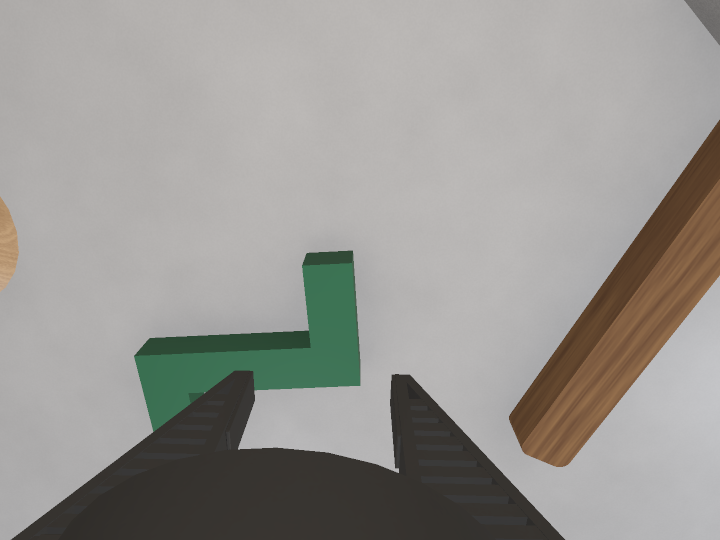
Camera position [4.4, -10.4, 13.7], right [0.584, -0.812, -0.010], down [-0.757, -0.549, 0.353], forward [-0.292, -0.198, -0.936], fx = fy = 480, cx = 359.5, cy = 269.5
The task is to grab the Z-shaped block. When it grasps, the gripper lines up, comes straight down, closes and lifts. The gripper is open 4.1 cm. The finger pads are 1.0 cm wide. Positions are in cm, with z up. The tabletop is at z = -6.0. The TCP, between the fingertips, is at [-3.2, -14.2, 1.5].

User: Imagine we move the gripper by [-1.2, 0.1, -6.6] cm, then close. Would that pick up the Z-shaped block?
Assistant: Yes
